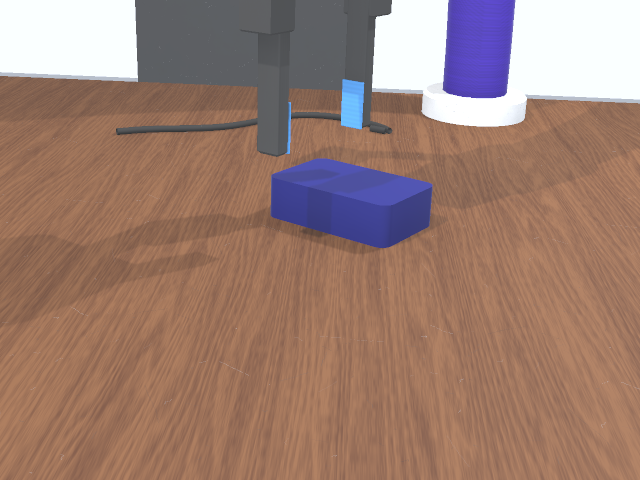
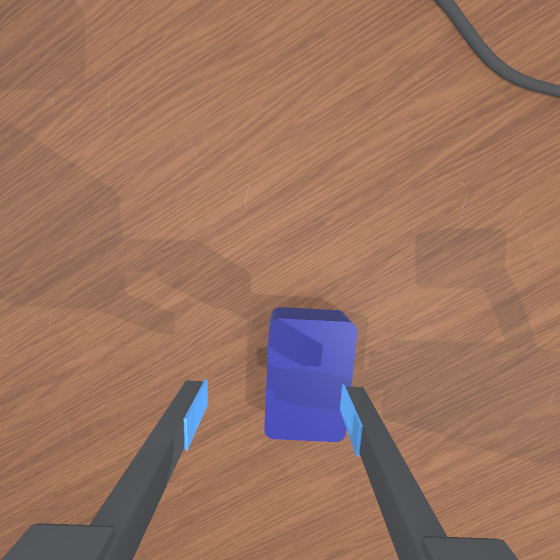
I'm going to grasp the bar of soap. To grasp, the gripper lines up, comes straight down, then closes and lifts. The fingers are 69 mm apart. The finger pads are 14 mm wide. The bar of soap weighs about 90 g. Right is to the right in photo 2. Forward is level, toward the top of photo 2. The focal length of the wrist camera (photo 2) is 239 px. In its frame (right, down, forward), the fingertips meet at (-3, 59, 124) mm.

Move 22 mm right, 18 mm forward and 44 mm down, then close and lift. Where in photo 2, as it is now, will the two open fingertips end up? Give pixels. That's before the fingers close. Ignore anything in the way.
(257, 327) and (357, 331)

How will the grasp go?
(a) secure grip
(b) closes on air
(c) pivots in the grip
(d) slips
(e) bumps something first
a

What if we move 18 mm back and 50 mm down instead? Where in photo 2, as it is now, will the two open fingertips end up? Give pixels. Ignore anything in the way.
(229, 371) and (322, 375)

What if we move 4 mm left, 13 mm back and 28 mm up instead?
(179, 462) and (346, 468)

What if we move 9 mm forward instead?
(206, 376) and (341, 381)

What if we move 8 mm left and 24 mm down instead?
(206, 367) and (317, 371)

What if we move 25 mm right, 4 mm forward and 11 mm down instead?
(256, 373) and (380, 378)

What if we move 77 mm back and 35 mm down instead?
(227, 459) and (323, 462)
